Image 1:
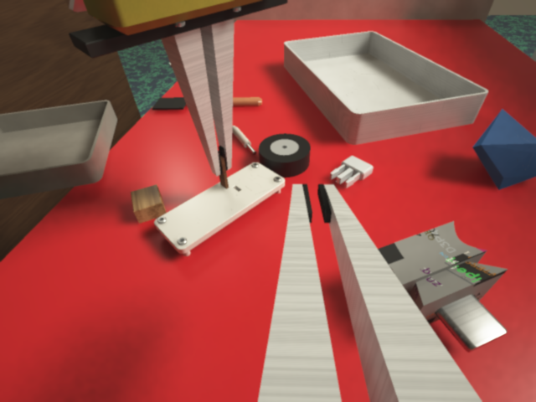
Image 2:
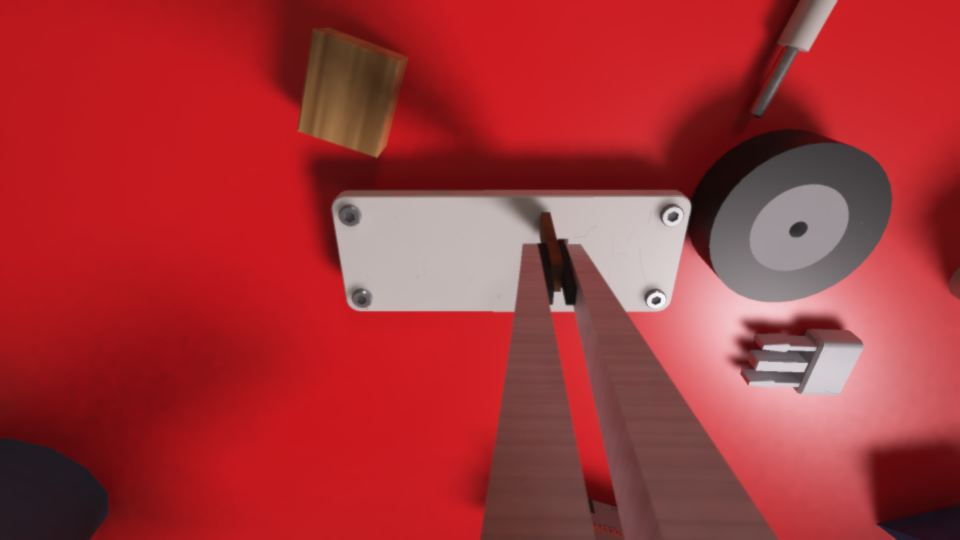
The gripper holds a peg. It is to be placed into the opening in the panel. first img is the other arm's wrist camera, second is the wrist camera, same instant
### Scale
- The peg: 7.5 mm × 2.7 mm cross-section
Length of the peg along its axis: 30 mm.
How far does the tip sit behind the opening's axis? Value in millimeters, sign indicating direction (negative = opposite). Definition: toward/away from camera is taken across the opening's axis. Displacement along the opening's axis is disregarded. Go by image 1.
+4.4
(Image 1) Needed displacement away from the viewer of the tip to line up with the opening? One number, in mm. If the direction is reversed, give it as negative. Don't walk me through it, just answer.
-4.4
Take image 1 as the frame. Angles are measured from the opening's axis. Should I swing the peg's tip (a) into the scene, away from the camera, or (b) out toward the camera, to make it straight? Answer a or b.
b
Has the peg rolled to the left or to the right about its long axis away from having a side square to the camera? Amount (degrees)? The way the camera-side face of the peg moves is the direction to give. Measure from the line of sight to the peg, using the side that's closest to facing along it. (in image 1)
Can't tell exactly from this view: probably between 23 deg right and 62 deg right. I'd look again from closer, or from another side.
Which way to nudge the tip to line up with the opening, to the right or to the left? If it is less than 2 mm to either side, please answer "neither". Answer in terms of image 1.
right
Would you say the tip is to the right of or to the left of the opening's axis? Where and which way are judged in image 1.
left
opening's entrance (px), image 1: (237, 188)
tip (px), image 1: (224, 186)
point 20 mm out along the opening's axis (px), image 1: (234, 168)
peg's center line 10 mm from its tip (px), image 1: (223, 176)
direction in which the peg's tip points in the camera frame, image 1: [0.02, 0.70, 0.72]
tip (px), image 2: (544, 224)
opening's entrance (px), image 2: (561, 250)
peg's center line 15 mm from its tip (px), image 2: (550, 248)
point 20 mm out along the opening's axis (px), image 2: (572, 284)
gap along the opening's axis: 0.7 mm
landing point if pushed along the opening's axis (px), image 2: (544, 223)
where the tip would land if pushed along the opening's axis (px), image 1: (224, 186)
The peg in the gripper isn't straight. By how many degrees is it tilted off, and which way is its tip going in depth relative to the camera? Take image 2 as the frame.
2°, tip toward the camera
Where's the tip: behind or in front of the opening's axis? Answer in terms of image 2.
in front
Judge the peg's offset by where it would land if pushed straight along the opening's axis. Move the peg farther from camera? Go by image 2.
Yes
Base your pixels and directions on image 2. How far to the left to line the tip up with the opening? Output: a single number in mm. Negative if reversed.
-2.5
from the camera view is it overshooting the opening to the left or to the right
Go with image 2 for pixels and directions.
to the left
